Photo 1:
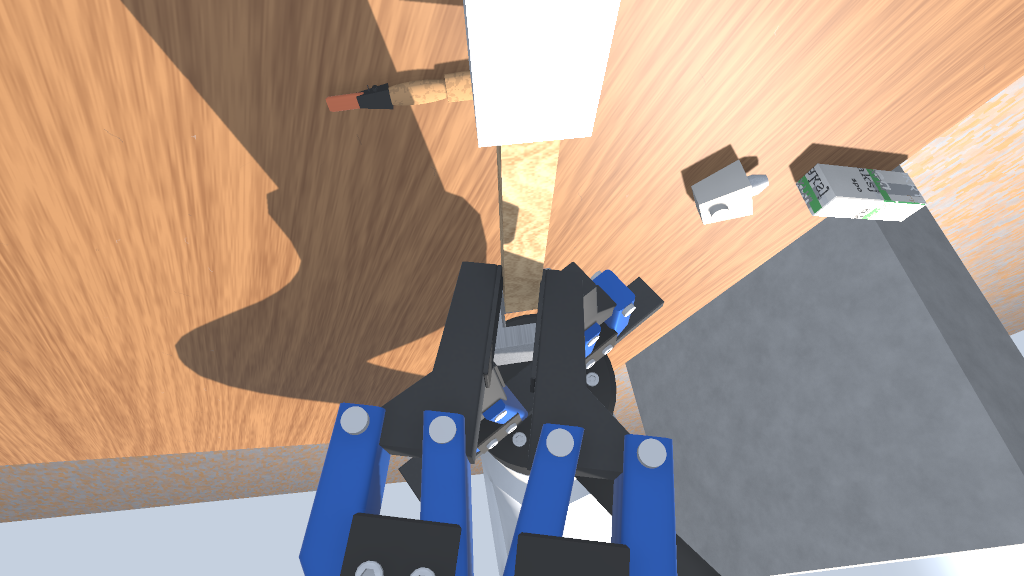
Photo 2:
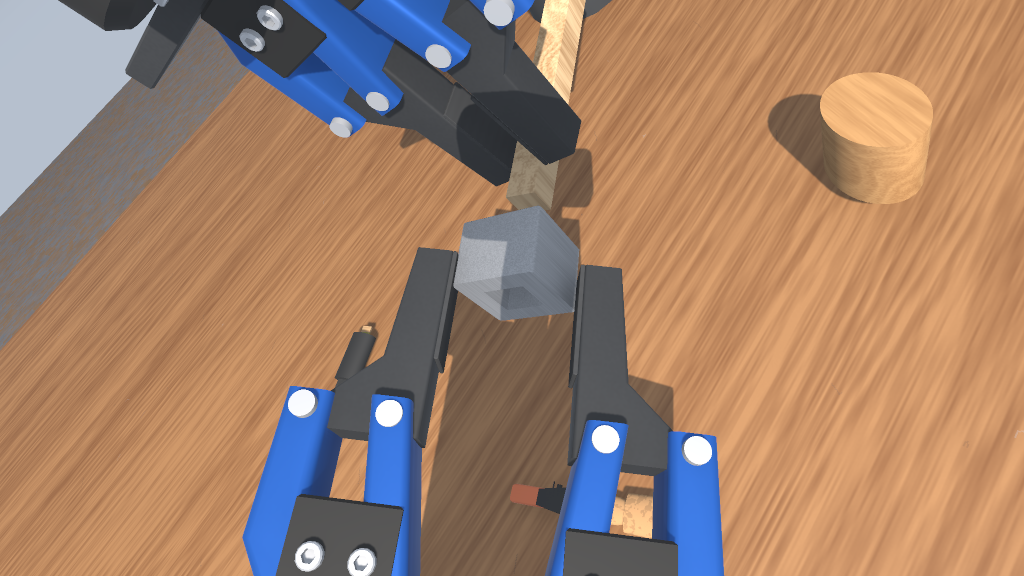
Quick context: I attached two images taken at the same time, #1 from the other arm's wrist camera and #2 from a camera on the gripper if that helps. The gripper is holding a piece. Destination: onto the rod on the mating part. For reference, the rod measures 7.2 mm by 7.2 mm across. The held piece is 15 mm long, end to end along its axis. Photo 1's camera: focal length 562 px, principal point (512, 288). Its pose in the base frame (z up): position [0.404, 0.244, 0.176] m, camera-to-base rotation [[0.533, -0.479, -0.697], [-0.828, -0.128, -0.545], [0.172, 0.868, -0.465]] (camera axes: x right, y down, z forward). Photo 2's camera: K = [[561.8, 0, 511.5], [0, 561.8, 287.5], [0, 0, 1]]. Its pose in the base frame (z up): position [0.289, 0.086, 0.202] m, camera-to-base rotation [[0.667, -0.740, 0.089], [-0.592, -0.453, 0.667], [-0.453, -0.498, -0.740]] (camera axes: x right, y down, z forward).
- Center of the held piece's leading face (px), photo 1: (519, 307)
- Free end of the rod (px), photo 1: (519, 295)
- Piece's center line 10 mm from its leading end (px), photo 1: (522, 321)
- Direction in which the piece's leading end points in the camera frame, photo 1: [-0.09, -0.39, -0.92]
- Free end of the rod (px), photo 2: (528, 203)
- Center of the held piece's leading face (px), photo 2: (522, 236)
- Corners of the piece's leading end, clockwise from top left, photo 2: (462, 222), (540, 203), (580, 249), (508, 263)
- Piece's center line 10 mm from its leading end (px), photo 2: (517, 278)
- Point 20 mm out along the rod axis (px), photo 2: (512, 288)
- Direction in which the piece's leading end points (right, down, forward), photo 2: [0.12, -0.90, 0.43]
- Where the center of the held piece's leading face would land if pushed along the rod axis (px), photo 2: (528, 203)
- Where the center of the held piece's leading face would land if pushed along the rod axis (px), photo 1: (519, 295)
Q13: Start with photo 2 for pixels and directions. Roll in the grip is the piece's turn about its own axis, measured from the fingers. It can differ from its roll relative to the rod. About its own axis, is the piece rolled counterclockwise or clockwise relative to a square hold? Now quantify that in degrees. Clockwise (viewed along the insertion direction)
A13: 31 deg counterclockwise
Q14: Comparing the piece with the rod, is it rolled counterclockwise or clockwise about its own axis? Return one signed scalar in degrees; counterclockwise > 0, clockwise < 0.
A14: 0
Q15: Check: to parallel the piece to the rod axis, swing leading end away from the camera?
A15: No
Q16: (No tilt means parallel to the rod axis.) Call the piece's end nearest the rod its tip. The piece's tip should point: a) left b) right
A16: b
